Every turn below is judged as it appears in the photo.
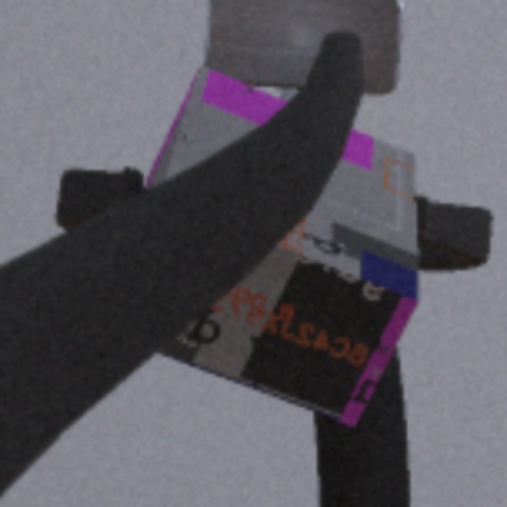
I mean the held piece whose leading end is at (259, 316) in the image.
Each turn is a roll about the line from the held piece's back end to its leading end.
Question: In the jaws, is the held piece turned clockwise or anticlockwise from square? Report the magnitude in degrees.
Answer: Clockwise, 18°
